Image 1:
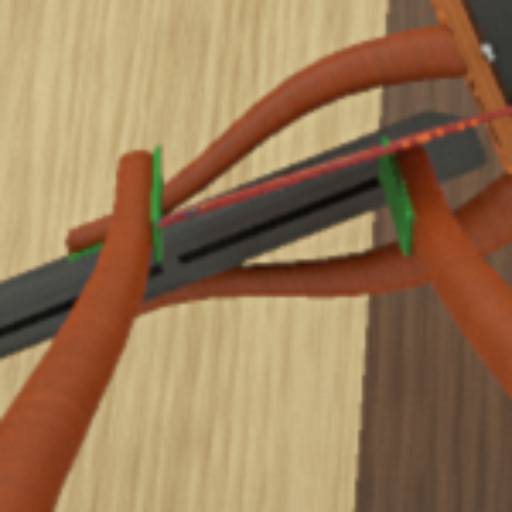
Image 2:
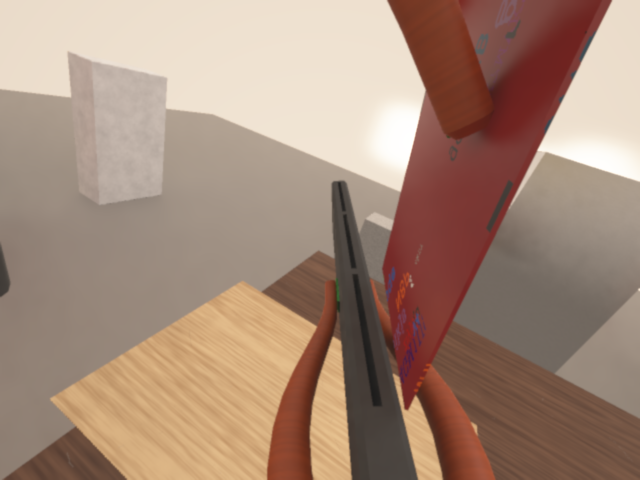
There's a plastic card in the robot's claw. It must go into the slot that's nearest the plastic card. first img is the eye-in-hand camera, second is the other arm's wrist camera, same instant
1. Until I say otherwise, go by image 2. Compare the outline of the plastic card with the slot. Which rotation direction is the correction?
Counterclockwise
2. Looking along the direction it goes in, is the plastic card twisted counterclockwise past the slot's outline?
No.
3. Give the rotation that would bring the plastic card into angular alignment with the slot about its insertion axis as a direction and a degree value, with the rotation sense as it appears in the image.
anticlockwise 4 deg
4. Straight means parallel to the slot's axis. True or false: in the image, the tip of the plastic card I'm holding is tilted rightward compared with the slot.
False
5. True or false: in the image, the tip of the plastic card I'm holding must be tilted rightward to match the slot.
True
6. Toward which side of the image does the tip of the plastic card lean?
Left
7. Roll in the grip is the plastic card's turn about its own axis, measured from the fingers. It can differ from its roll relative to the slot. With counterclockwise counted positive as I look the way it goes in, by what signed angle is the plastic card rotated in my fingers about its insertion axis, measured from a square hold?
16°
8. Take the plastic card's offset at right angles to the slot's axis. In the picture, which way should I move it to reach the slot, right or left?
left
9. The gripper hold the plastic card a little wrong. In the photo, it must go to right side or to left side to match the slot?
Left side
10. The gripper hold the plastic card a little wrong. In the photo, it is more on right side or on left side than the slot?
Right side
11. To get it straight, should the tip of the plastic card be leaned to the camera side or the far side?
Lean it 3° to the camera side.
